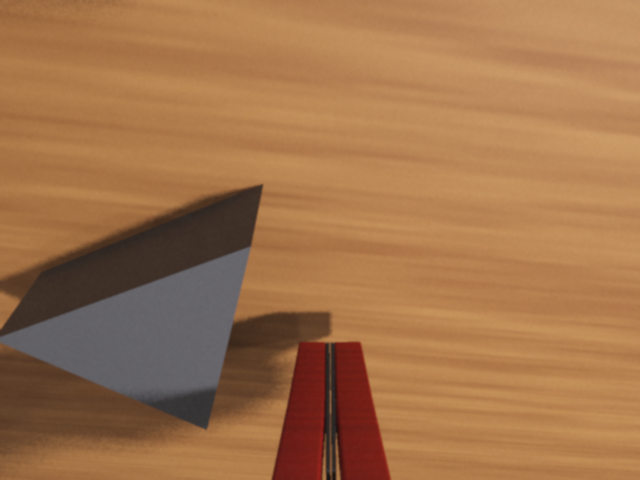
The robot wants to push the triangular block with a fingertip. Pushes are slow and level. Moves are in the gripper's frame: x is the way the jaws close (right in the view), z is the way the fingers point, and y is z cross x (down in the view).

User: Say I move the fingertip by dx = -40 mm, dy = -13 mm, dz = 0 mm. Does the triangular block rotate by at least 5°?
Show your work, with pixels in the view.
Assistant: The push goes from [330, 354] to [191, 326].
In the view, it goes mostly left.
The center of mass is at [162, 313]. Projected to the push's height, it's at [160, 318].
The push's line passes through the center of mass.
Pushing left, through the center of mass, slides it with almost no turn.
Answer: No.

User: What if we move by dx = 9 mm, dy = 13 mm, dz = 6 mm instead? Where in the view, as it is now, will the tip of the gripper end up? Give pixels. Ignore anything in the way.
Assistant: [359, 364]

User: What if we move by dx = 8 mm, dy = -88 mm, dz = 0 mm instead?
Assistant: [368, 54]

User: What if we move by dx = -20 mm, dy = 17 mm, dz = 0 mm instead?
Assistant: [268, 389]
